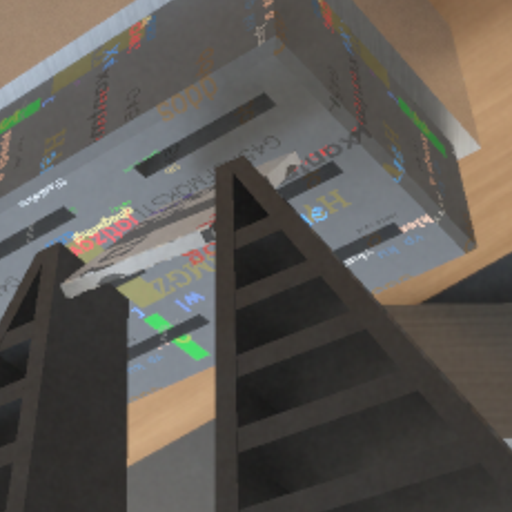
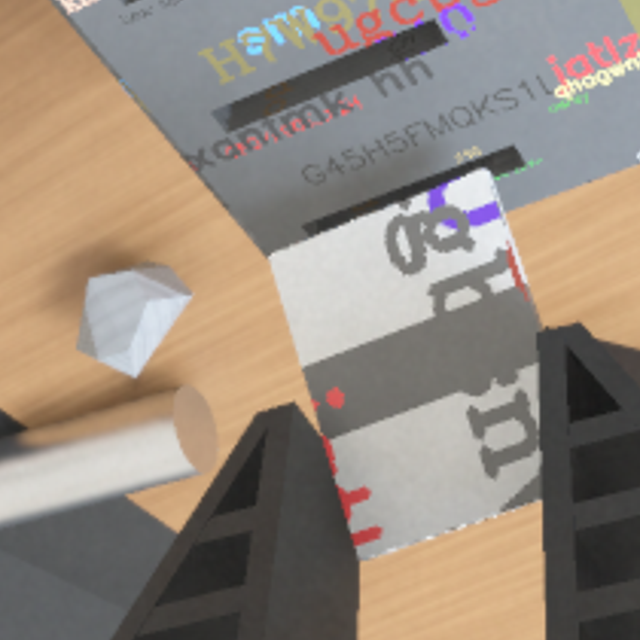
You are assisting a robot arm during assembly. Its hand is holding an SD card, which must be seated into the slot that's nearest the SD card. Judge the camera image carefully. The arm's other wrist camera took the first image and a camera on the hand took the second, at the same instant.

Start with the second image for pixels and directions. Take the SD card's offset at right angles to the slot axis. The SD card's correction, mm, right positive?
3.5 mm

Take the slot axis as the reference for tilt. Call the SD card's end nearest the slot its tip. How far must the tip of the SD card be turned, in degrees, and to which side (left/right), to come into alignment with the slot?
19 degrees, right

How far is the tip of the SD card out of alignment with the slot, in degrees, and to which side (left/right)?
19 degrees, left

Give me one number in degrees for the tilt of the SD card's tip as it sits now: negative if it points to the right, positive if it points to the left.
+19°

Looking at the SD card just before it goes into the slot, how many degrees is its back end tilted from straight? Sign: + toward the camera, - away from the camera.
-30°

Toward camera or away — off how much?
3.9 mm toward the camera.
